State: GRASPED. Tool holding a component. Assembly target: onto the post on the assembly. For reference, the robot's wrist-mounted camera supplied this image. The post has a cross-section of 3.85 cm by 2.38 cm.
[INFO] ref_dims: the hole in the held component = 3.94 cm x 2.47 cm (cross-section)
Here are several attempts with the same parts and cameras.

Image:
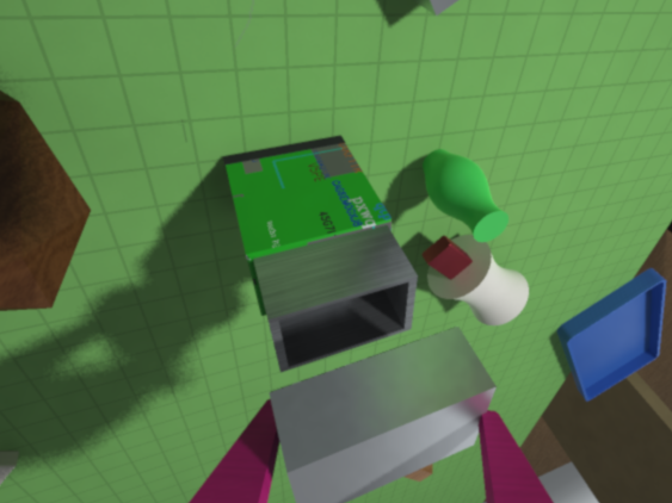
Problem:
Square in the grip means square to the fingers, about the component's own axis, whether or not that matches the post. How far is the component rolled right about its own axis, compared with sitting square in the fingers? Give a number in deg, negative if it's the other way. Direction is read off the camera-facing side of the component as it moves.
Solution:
0

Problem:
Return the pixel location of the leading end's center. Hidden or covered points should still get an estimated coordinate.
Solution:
(369,389)

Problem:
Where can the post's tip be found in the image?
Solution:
(347,325)

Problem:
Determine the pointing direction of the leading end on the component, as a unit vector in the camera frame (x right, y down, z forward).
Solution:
[-0.38, -0.61, 0.69]

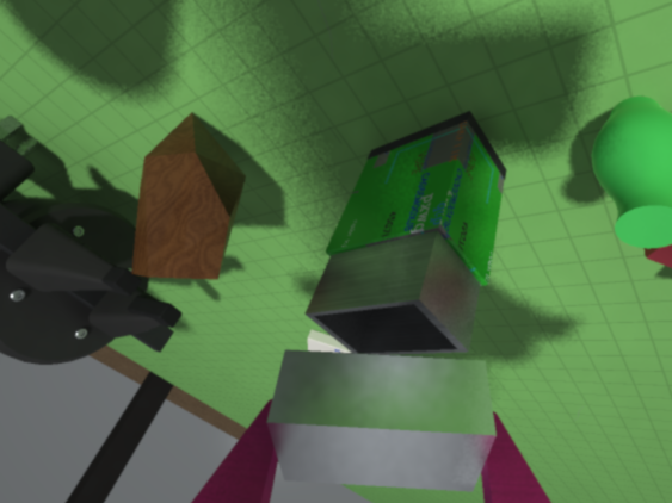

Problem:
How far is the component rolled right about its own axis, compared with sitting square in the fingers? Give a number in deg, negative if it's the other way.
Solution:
0

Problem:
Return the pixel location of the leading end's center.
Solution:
(383,388)

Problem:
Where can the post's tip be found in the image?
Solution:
(382,332)

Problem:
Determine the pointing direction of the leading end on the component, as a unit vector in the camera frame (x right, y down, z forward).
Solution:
[0.04, -0.63, 0.77]

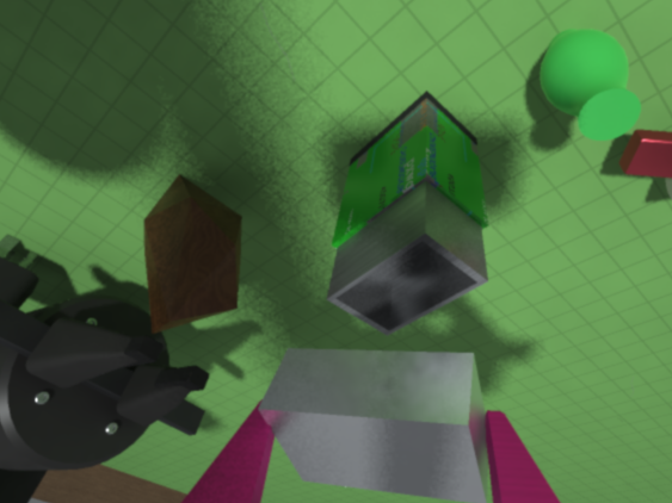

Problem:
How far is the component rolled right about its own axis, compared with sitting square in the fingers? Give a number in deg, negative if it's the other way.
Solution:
-16

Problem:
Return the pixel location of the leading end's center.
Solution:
(389,389)

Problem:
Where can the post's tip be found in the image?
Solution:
(403,290)

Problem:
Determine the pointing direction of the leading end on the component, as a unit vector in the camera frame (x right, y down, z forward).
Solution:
[0.22, -0.55, 0.80]

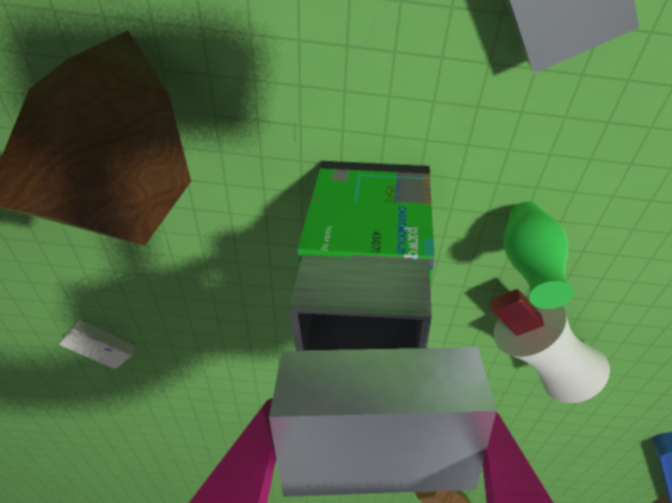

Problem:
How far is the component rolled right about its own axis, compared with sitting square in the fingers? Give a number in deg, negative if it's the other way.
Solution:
0

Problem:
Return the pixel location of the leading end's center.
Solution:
(379,390)

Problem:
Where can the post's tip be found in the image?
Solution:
(360,338)

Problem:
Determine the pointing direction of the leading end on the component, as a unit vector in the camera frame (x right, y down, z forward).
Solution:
[-0.05, -0.52, 0.85]
